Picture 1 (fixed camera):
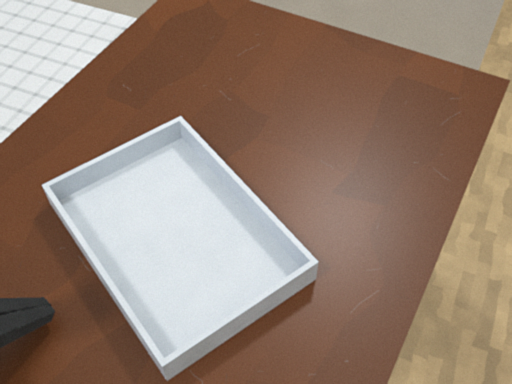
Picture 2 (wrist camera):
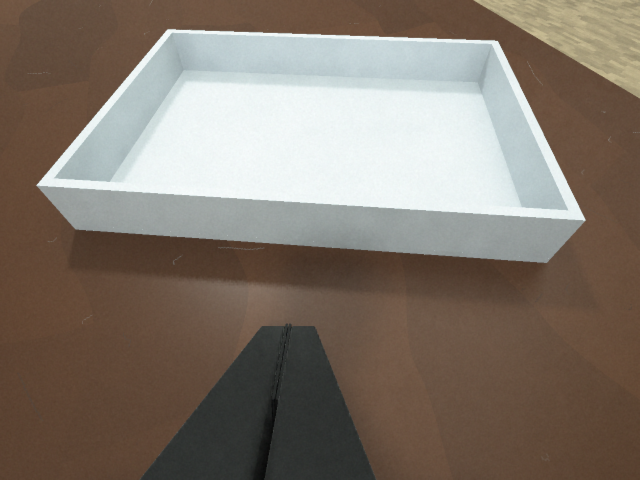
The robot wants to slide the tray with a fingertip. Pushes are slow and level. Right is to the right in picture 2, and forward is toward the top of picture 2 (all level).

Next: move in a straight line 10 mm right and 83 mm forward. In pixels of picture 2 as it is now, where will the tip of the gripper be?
(321, 158)

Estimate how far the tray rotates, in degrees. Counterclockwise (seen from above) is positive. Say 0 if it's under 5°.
0
